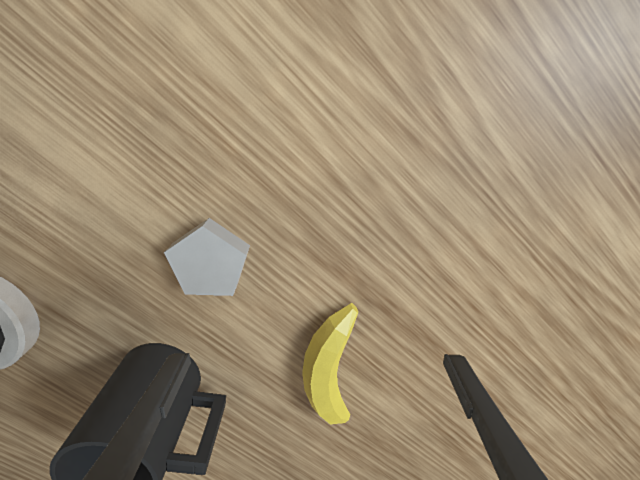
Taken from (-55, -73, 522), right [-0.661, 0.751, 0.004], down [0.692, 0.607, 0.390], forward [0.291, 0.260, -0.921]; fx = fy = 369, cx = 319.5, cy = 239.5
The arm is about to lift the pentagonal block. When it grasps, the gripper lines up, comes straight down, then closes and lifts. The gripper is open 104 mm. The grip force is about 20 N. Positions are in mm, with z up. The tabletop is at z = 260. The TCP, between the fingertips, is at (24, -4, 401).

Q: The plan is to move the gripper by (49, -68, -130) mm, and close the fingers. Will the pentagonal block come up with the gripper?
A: No.

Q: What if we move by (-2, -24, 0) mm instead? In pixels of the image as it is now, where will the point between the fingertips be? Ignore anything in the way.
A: (275, 323)

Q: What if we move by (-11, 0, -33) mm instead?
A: (332, 297)

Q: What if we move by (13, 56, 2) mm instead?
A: (391, 442)

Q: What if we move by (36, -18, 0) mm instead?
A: (230, 386)
